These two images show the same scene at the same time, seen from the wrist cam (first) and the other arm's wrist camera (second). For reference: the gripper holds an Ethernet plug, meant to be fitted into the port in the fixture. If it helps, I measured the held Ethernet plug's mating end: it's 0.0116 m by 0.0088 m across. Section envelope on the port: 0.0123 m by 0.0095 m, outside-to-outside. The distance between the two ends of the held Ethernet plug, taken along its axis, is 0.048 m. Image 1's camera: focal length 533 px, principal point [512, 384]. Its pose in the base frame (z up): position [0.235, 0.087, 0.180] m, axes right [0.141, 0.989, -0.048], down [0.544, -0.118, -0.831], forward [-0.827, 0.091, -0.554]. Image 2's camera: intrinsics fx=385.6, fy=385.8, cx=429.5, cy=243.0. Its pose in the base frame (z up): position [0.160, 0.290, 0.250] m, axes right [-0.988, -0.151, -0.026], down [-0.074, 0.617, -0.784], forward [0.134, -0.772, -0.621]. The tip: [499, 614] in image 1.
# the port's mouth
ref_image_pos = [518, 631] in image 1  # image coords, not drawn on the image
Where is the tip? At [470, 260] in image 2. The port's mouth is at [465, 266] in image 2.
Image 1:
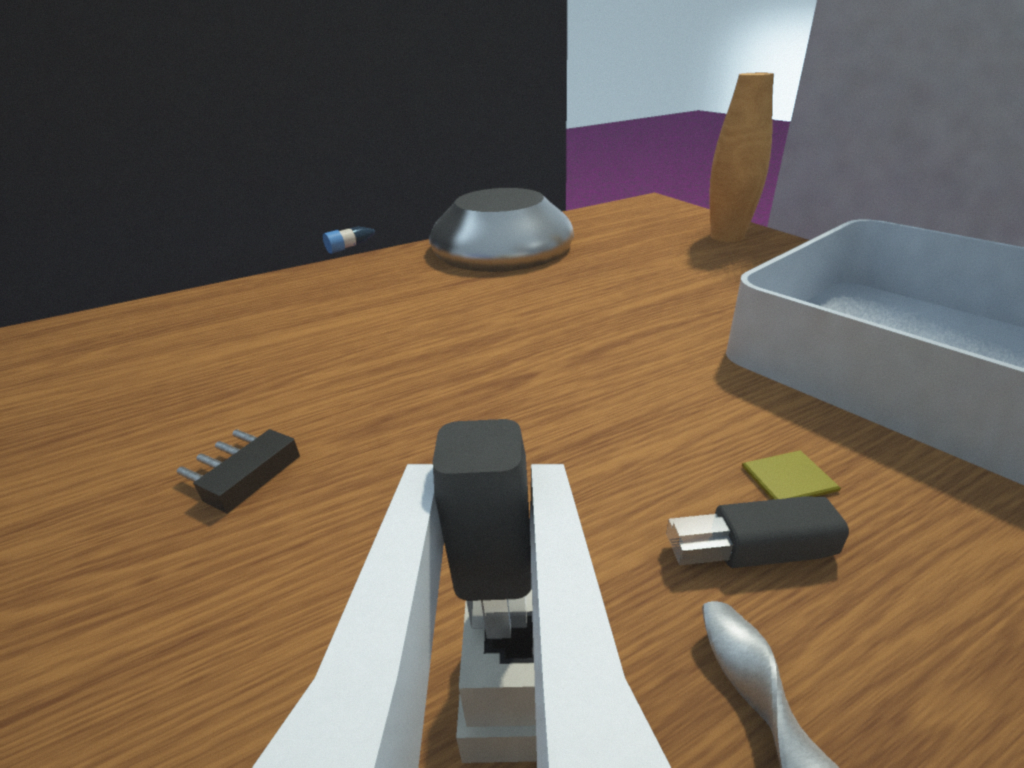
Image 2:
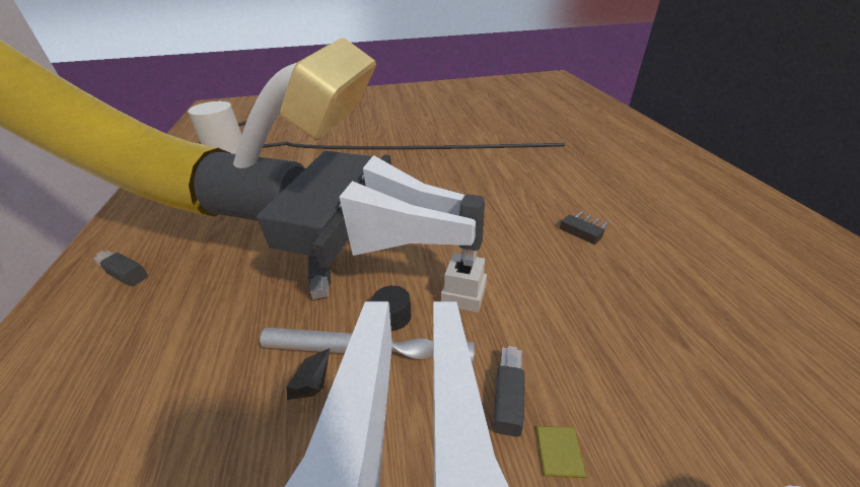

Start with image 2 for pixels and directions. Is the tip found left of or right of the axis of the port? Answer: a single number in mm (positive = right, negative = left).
3.1
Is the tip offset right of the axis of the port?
Yes
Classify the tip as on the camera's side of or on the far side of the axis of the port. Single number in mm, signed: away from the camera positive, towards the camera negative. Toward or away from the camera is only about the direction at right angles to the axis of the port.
3.3
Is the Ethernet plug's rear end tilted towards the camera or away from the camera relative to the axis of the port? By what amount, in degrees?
1° away
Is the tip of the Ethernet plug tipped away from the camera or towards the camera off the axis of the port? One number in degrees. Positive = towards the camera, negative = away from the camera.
1
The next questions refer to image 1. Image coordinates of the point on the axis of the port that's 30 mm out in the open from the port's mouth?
[511, 536]
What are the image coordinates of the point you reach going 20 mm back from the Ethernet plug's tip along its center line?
[491, 553]
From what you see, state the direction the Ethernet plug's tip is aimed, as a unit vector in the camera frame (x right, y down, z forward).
[0.06, 0.82, 0.56]
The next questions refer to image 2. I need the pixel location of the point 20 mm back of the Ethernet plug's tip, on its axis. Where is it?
[471, 237]
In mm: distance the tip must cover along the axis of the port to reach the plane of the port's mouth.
2.6 mm
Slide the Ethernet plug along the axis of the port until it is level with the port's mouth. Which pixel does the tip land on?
[470, 263]
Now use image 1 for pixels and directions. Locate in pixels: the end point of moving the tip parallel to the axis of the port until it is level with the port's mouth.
[500, 621]
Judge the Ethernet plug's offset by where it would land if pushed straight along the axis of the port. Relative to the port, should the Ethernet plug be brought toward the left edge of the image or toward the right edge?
It should be brought toward the right edge.
